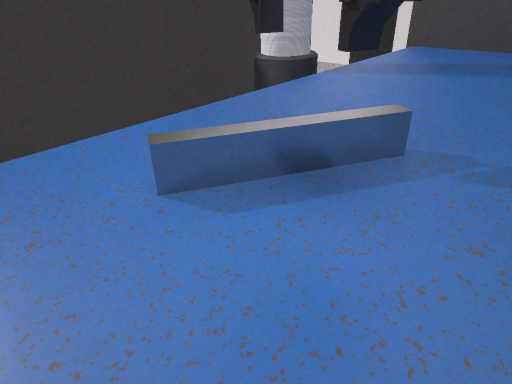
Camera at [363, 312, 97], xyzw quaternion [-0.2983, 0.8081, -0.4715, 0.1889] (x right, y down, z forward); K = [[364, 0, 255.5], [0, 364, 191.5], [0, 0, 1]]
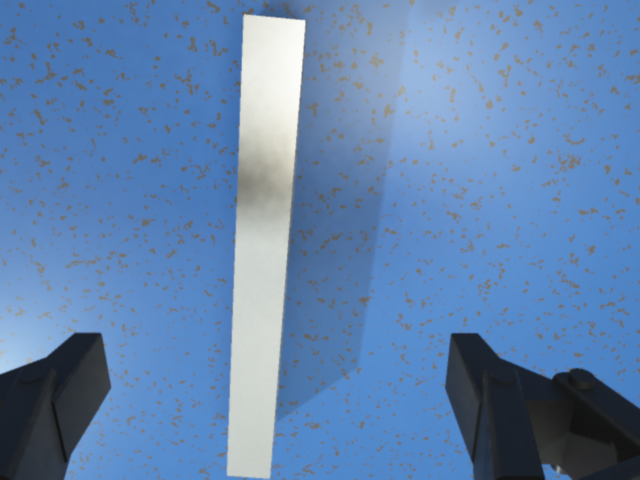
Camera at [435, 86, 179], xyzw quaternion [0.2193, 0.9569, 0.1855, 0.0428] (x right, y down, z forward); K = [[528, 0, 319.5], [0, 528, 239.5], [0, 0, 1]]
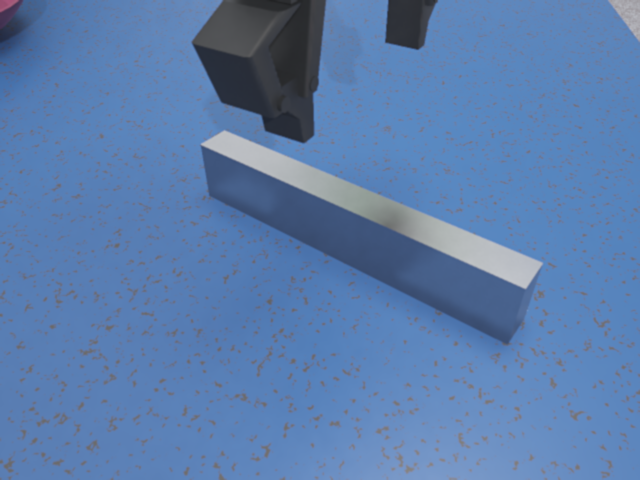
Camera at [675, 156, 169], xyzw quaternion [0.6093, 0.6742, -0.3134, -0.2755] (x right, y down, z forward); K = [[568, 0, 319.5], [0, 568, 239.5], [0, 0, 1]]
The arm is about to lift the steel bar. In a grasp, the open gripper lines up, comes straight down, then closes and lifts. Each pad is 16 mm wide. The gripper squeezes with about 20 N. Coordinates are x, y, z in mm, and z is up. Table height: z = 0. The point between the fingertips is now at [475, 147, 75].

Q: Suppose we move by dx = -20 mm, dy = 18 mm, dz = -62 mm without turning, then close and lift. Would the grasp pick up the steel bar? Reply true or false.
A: false

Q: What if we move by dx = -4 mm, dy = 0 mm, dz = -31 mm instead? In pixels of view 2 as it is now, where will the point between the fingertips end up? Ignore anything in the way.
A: [297, 292]

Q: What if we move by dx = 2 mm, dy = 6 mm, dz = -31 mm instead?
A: [289, 317]
